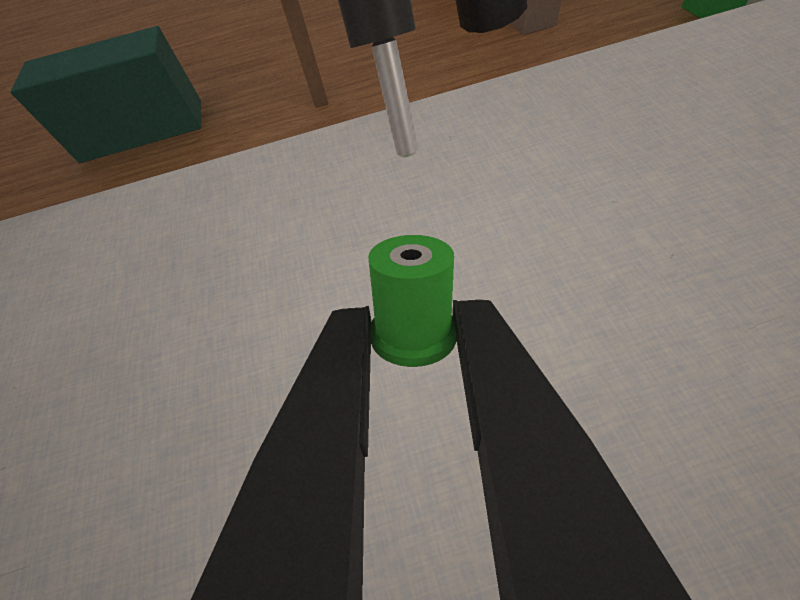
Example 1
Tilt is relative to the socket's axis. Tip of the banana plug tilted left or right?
Right
